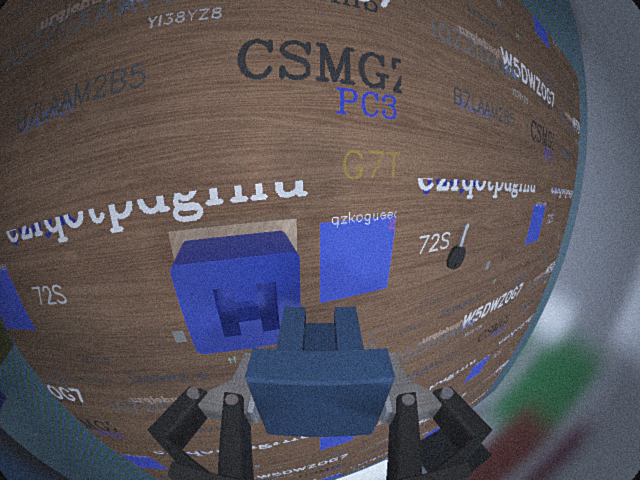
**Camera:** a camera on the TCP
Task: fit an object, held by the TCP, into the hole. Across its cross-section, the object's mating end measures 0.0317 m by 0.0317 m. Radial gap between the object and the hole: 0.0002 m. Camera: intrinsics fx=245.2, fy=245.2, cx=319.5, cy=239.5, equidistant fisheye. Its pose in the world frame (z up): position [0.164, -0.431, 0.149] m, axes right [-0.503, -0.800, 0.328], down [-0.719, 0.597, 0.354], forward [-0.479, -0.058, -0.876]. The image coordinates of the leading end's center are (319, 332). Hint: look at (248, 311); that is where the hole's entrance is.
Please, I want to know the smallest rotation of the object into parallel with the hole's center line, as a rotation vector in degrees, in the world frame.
[16, -10, 0]

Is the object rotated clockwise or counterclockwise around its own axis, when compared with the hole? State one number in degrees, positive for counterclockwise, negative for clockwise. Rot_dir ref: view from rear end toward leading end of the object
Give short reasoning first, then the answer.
Across its leading end, its midline runs from (286, 332) to (353, 332)
Matched to the hole, that would run from (286, 331) to (353, 332)
So it's rolled about 1° counterclockwise
Final answer: 1

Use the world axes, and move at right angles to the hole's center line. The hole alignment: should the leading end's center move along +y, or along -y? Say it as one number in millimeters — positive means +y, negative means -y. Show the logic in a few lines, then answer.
Move right ≈ -30.9 mm, along [-0.40, -0.92, 0.00]
Move to the far side ≈ -7.2 mm, along [-0.92, 0.40, 0.00]
y: -30.9 × -0.92 + -7.2 × 0.4 = 25.5 mm
Final answer: 25.5

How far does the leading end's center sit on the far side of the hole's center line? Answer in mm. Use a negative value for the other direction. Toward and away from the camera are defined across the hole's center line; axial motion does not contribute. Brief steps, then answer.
Leading end at (319, 332), hole at (248, 311)
Gap along the axis ≈ 23.5 mm
Pushed straight in, it lands at (306, 304)
Its miss has a component of 10.5 px to the far side
Scale that way ≈ 1.46 px/mm
Offset = 10.5 / 1.46 = 7.2 mm
Final answer: 7.2

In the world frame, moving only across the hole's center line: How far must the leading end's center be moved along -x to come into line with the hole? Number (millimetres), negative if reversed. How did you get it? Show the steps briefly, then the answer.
Move right ≈ -30.9 mm, along [-0.40, -0.92, 0.00]
Move to the far side ≈ -7.2 mm, along [-0.92, 0.40, 0.00]
x: -30.9 × -0.4 + -7.2 × -0.92 = 19.0 mm
Final answer: -19.0

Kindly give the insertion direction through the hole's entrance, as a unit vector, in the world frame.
[0.00, 0.00, -1.00]
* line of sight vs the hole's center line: 37 degrees
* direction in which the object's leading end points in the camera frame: [0.00, -0.38, 0.92]
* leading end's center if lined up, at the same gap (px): (253, 342)
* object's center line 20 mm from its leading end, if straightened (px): (335, 362)
